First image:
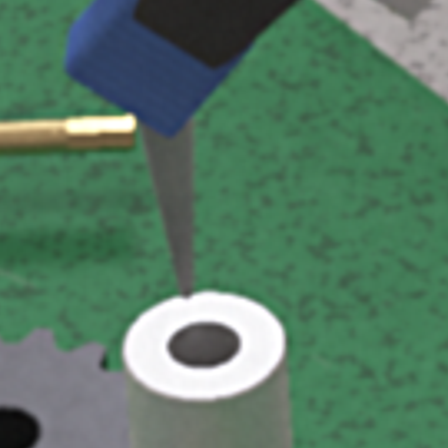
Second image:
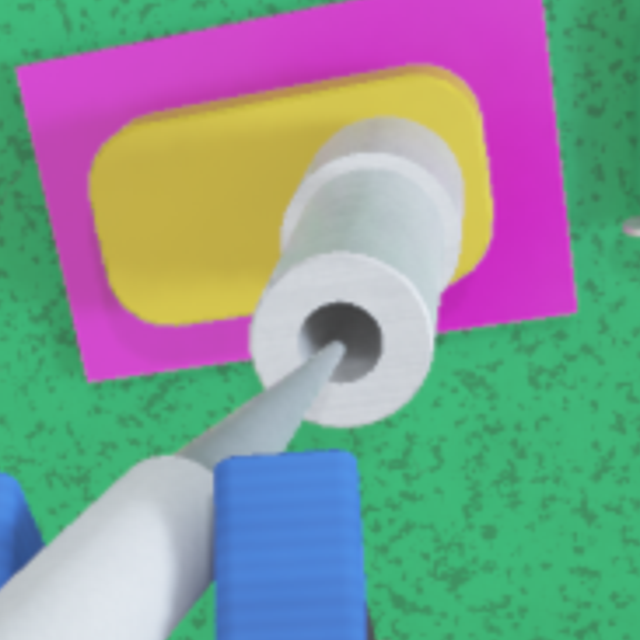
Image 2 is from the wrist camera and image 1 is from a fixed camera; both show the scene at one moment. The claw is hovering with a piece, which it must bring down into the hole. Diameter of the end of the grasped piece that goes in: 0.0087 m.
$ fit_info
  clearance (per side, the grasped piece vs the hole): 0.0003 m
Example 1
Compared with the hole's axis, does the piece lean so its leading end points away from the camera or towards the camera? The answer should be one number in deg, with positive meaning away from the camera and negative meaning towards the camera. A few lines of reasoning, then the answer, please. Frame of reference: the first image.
If it were straight, the piece would be seen about 50° from end-on
It's seen about 39° from end-on
Its back end leans 50 - 39 = 11° towards the camera, so its leading end points away from the camera
So: 11
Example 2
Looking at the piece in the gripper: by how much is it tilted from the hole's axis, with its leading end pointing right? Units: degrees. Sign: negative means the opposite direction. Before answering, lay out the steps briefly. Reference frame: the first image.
Leading end at (187, 294)
20 mm back along its center line: (174, 189)
If it were straight, that would be at (177, 167)
The difference has a component of 5.0 px left
At about 8.37 px/mm, that's 5.0 / 8.37 = 0.6 mm
Its back end leans asin(0.6 / 20) = 2° that way, so its leading end points right
So: 2
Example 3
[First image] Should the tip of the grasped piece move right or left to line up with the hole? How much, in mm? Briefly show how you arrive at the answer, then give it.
Leading end at (187, 294), hole at (204, 345)
Gap along the axis ≈ 7.8 mm
Pushed straight in, it lands at (190, 343)
Its miss has a component of 13.3 px left
Scale that way ≈ 8.15 px/mm
Offset = 13.3 / 8.15 = 1.6 mm
So: 1.6 mm right
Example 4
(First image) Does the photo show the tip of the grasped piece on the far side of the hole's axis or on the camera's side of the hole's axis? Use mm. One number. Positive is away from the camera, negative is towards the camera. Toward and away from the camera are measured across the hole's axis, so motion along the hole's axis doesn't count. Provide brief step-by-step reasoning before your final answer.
The first image: leading end at (187, 294), hole at (204, 345)
The second image: leading end at (336, 349), hole at (340, 342)
Let g be the gap along the axis, d the offset away from the first image's camera, and s the offset to the right in the first image
s ≈ -1.6 mm
In the first image it looks 6.3 mm out along the axis: 0.76 g + 0.65 d = 6.3
In the second image it looks -0.2 mm across the axis (right is positive): 0.9 d + 0.43 s = -0.2
Solving: g = 7.8 mm, d = 0.5 mm
So: 0.5
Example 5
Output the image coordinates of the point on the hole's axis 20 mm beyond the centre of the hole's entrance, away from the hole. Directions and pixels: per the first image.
(195, 219)
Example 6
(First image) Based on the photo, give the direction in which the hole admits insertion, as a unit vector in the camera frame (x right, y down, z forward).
[0.02, 0.79, 0.61]
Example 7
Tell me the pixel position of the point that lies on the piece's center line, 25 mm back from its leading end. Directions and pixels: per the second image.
(260, 429)
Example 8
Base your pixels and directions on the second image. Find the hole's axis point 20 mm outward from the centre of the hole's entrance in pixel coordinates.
(322, 403)
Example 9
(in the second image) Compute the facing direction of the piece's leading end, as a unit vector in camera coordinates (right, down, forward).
[0.39, -0.38, 0.84]
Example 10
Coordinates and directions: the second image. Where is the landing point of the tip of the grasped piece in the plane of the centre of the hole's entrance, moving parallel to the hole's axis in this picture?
(342, 328)
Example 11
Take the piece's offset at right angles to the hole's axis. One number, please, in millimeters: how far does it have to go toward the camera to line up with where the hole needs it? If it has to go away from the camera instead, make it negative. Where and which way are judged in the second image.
-1.7 mm
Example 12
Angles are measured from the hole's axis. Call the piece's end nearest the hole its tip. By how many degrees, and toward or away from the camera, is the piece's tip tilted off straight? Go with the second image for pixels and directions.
3 degrees, toward the camera.
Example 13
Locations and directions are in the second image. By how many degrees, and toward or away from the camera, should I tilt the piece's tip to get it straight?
3 degrees, away from the camera.
